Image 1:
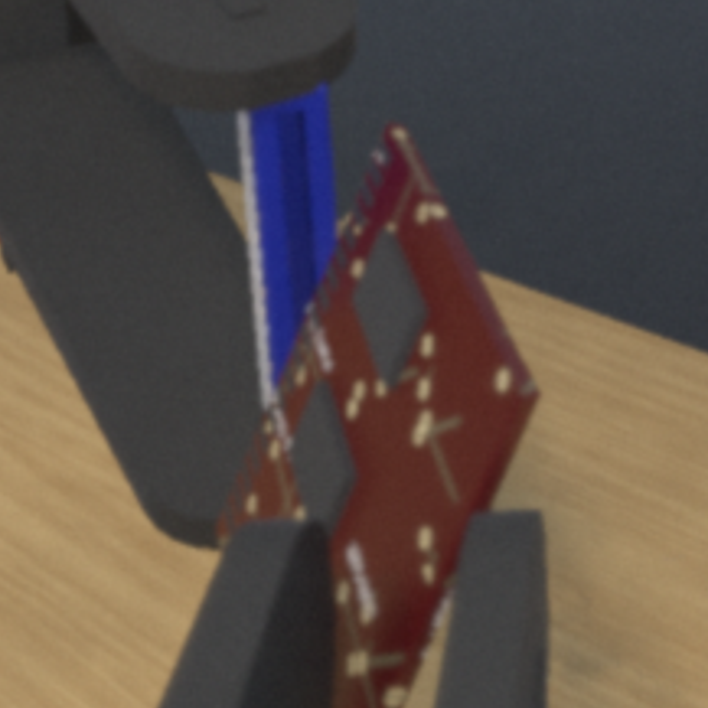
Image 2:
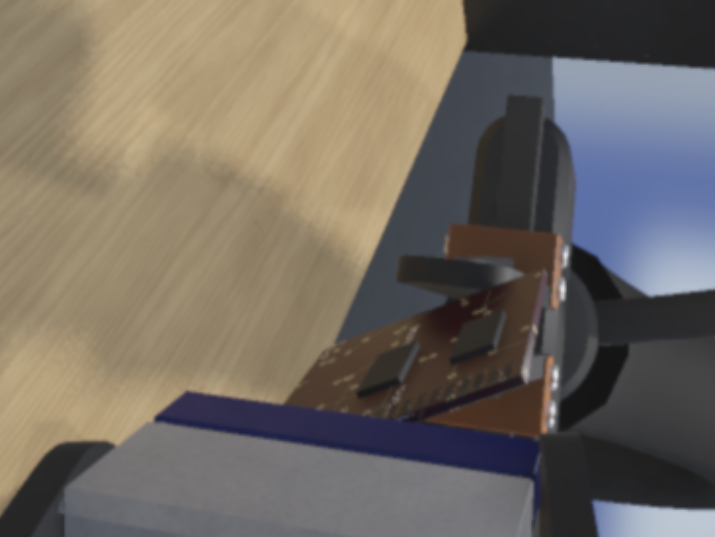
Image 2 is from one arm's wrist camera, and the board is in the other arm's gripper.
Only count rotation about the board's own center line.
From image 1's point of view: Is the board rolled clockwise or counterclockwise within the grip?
Clockwise
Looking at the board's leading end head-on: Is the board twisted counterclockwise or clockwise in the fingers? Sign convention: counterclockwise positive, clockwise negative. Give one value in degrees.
27
